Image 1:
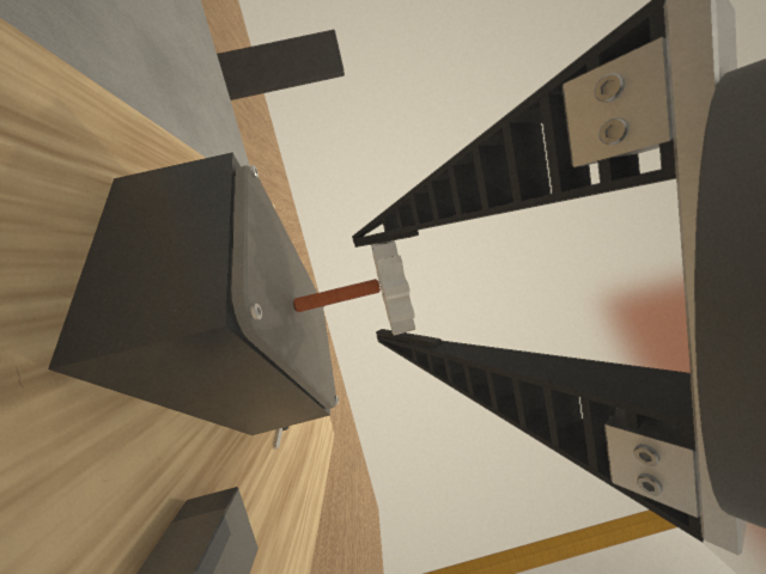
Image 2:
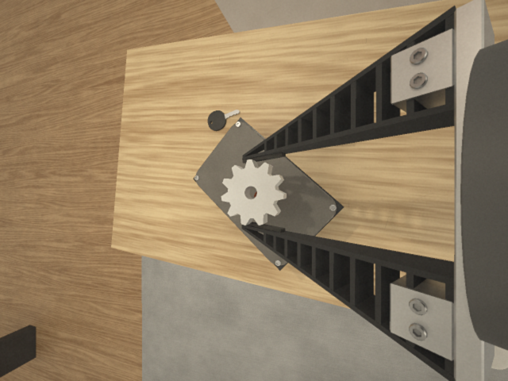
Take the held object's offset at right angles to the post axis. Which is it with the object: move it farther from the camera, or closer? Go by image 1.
Move it closer to the camera, 2.1 mm.

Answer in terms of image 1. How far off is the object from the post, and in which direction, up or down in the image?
2.1 mm down

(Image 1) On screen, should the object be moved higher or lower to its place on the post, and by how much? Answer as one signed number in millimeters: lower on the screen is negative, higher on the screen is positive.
+2.1 mm

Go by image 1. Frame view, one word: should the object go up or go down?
up
